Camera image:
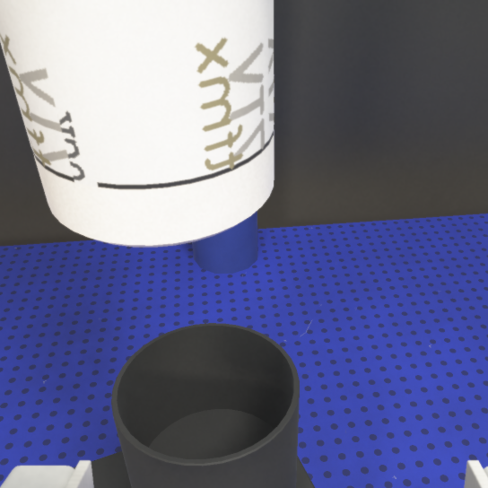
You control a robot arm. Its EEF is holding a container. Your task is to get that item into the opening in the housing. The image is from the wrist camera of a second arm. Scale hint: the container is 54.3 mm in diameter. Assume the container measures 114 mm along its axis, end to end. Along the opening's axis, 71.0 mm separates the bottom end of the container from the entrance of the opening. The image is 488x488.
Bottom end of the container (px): [164, 187]
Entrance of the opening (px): [206, 384]
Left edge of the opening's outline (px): [117, 397]
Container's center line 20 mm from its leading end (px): [153, 109]
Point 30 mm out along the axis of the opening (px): [199, 313]
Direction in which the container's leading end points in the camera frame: [0.00, 0.78, 0.62]
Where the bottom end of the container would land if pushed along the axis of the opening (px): [190, 384]
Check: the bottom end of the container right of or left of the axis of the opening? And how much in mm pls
5.3 mm left
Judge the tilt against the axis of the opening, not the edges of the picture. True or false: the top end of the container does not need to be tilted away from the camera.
False
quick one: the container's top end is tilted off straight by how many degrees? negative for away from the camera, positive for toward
+2°
